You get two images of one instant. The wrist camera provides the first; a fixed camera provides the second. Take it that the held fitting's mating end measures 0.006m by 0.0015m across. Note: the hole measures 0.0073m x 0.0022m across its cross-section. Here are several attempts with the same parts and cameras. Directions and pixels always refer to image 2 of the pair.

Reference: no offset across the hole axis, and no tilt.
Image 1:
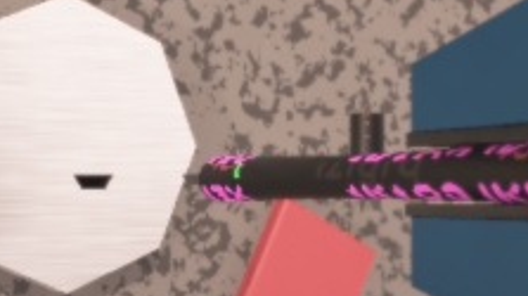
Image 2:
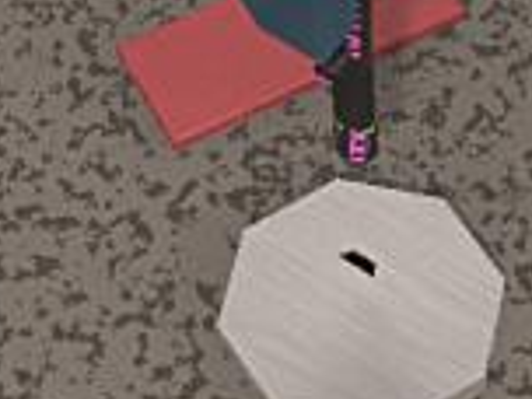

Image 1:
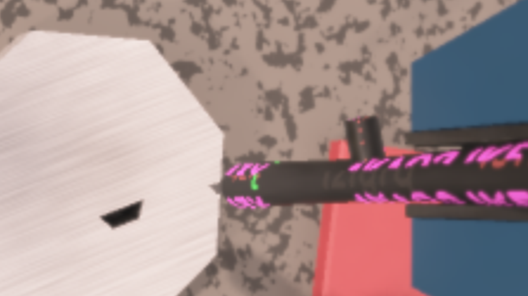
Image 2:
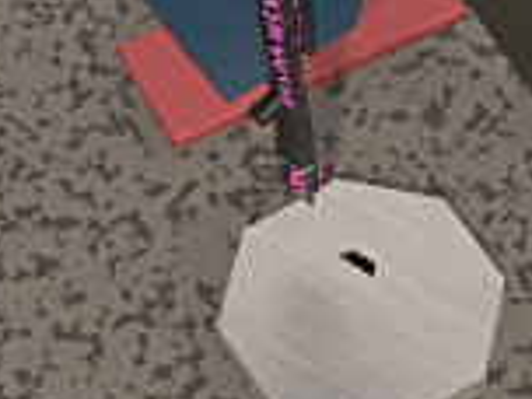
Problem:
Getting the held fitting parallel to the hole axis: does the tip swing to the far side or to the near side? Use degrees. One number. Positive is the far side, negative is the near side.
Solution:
-2

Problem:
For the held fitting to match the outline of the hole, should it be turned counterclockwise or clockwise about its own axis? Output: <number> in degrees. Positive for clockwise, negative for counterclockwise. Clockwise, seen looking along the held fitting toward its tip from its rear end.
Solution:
-8

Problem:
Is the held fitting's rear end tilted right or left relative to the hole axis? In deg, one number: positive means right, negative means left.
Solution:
-2

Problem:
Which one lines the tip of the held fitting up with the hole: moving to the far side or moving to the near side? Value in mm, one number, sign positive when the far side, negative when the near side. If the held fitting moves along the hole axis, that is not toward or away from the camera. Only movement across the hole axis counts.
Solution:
-4.8

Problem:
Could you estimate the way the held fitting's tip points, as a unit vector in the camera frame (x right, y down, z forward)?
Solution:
[0.01, 0.32, 0.95]

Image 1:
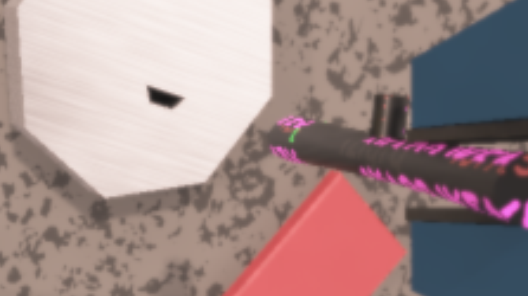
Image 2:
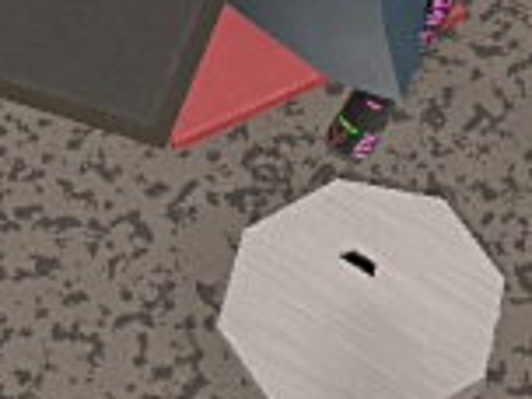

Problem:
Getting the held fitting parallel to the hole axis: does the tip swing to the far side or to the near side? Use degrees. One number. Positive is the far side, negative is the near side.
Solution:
-9

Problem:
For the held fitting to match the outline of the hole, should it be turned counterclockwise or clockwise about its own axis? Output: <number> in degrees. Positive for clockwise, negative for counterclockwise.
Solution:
14

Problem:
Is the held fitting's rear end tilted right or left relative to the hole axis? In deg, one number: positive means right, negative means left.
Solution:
14

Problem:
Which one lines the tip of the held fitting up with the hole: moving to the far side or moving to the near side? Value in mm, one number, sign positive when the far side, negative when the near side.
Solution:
-3.8

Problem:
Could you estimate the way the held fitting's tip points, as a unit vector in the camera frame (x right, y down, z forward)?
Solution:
[-0.28, 0.22, 0.94]
